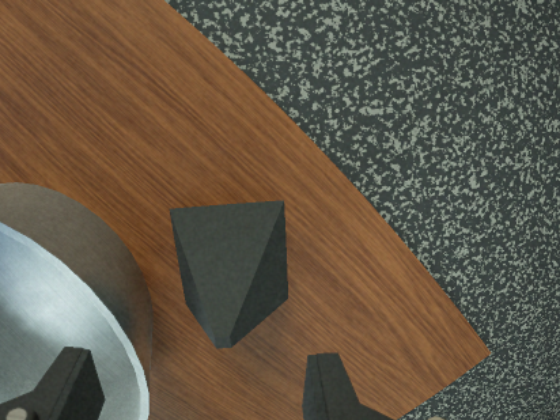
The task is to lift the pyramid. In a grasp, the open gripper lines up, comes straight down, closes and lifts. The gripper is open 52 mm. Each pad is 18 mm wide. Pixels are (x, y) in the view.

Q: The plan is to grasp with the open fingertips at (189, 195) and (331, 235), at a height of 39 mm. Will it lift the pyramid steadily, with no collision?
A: No.
